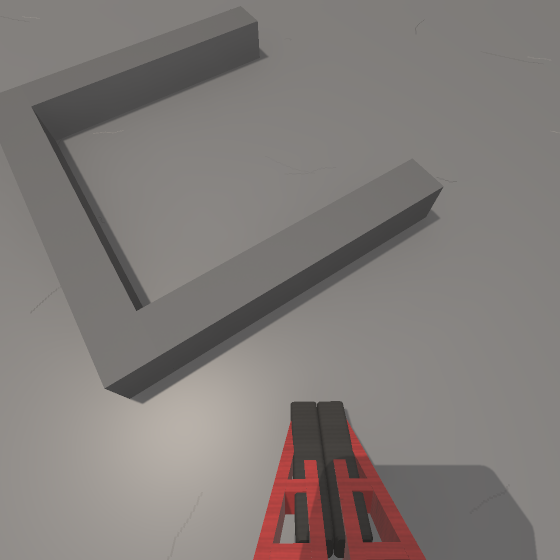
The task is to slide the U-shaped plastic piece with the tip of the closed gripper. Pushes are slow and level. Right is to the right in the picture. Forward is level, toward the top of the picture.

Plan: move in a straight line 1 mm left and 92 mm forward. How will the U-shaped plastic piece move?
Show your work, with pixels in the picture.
The push goes from (316, 409) to (304, 175).
In the picture, it goes mostly up.
The center of mass is at (161, 173). Projected to the push's height, it's at (162, 177).
The push's line passes right of the center of mass.
Pushing up, right of the center of mass, turns it counterclockwise.
Answer: It slides, and turns counterclockwise by about 20° (seen from above).
